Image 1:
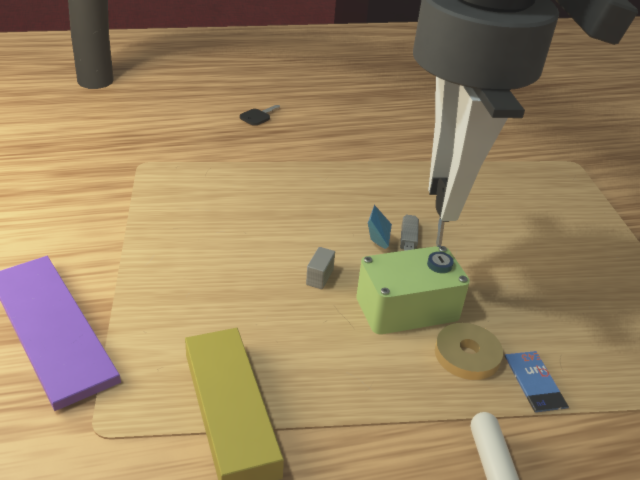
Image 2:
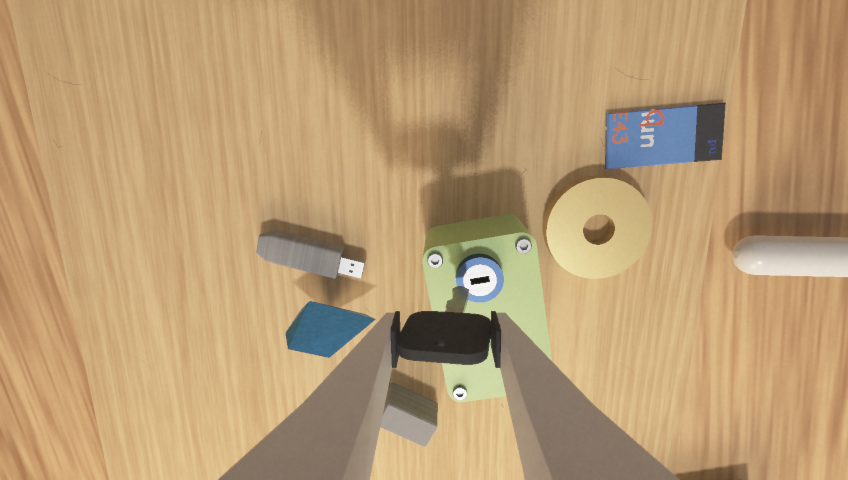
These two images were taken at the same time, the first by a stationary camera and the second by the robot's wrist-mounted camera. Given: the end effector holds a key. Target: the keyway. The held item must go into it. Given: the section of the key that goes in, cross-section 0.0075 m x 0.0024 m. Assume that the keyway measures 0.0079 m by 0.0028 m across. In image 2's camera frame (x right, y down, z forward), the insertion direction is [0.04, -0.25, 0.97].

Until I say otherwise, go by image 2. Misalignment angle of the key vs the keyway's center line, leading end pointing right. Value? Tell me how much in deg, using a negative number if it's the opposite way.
9

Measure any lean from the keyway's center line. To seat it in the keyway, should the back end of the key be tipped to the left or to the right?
right

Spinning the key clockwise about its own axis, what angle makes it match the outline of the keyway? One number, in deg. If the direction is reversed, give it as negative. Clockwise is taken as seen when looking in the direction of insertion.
-9

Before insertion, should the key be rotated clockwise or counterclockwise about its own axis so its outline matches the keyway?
Counterclockwise
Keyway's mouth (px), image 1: (441, 259)
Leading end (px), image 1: (438, 246)
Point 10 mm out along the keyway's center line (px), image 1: (443, 249)
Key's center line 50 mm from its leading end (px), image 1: (445, 187)
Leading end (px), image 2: (460, 289)
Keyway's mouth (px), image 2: (480, 280)
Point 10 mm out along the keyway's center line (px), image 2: (482, 289)
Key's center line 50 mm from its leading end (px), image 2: (440, 351)
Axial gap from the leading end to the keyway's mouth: 6.5 mm
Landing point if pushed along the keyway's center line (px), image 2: (459, 283)
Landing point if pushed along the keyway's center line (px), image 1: (436, 252)

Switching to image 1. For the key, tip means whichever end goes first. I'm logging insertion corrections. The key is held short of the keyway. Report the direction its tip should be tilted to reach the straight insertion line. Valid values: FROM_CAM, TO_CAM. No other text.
FROM_CAM
